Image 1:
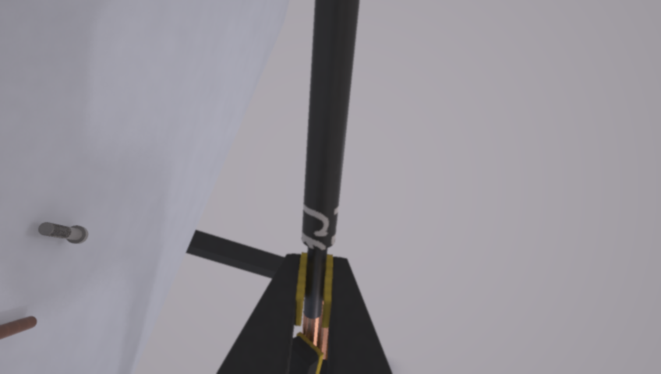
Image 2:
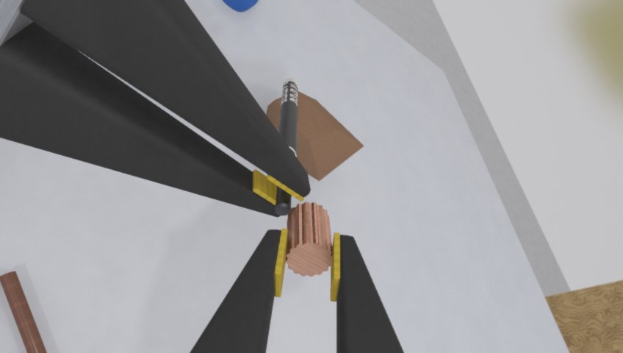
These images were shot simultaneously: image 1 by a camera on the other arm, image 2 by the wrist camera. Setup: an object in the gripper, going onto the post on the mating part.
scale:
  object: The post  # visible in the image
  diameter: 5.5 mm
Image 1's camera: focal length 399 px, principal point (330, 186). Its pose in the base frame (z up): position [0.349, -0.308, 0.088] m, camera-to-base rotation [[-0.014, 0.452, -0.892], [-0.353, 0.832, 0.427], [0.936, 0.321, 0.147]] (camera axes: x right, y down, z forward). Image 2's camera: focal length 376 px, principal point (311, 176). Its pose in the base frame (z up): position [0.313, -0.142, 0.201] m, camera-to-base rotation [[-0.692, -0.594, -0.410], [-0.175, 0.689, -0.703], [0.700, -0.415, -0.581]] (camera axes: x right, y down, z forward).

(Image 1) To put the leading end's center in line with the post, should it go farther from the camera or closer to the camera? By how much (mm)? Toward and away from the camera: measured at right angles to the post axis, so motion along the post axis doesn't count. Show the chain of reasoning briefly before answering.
Image 1: leading end at (327, 298), post at (312, 314)
Image 2: leading end at (308, 218), post at (283, 211)
Let g be the gap along the axis, d the offset away from image 1's camera, and s the offset to the right in image 1
s ≈ 4.1 mm
In image 1 it looks -5.1 mm out along the axis: 0.71 g - 0.7 d + 0.02 s = -5.1
In image 2 it looks 2.1 mm out along the axis: 0.62 g + 0.5 d - 0.6 s = 2.1
Solving: g = 0.8 mm, d = 8.2 mm
=> Closer, 8.2 mm
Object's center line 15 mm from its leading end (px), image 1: (323, 332)
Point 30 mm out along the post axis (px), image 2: (279, 278)
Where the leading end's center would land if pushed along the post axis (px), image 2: (308, 217)
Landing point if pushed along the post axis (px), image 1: (327, 296)

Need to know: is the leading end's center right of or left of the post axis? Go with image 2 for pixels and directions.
Right

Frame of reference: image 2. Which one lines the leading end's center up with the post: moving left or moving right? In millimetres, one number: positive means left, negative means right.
8.8
